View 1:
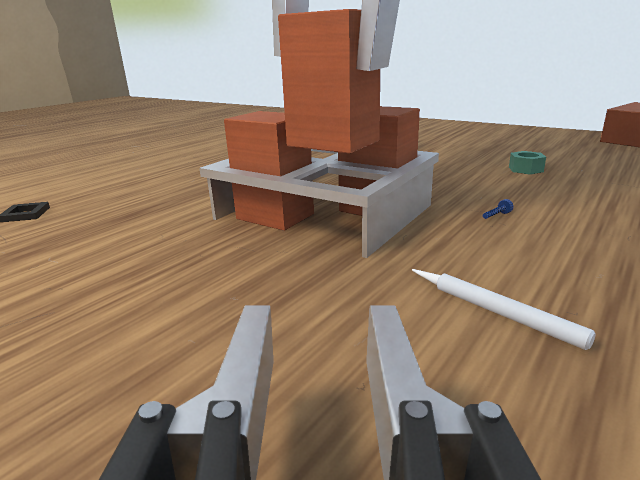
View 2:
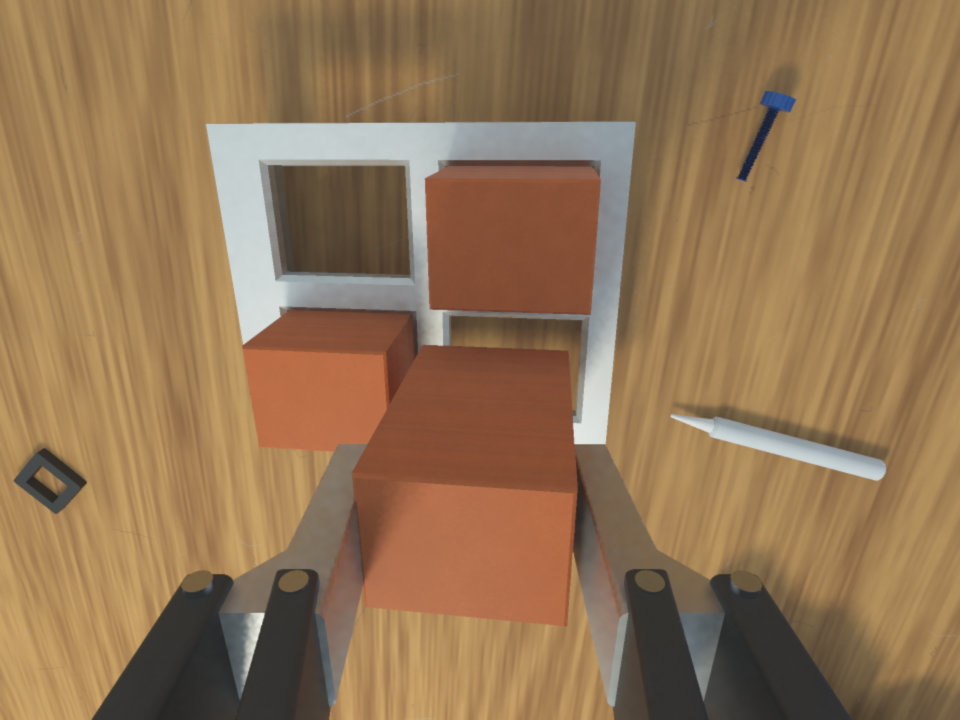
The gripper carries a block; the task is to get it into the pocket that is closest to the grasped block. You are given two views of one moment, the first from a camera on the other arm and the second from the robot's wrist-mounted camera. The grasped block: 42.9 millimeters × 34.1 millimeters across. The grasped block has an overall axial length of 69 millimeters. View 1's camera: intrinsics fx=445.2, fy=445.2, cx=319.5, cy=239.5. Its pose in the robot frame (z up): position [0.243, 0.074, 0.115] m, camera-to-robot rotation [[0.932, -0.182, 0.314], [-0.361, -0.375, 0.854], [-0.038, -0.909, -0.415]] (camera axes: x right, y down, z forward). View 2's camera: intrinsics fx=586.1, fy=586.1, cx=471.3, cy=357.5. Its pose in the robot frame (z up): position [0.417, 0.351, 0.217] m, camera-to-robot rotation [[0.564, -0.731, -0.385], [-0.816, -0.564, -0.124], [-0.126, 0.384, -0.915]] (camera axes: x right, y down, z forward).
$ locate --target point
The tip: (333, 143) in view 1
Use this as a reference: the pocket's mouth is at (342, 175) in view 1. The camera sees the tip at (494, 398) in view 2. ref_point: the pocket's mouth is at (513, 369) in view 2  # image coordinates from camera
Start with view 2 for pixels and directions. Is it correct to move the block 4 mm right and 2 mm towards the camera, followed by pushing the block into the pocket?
Yes. It's already straight, so go ahead.
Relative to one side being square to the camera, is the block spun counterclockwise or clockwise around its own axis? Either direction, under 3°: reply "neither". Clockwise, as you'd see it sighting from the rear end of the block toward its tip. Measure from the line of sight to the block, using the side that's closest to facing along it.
counterclockwise
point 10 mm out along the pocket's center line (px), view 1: (342, 158)
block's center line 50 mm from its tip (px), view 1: (331, 51)
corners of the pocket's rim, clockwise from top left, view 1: (296, 177), (327, 164), (387, 172), (359, 188)
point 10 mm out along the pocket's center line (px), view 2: (511, 381)
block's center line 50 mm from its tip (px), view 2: (474, 496)
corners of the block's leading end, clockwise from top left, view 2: (425, 346), (565, 351), (560, 448), (429, 440)
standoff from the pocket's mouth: 19 mm
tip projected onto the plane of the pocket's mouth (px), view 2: (499, 373)
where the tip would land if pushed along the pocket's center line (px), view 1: (334, 174)
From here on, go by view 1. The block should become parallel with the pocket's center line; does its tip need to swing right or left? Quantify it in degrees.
0.0°
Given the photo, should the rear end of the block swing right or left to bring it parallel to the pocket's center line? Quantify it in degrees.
0.0°
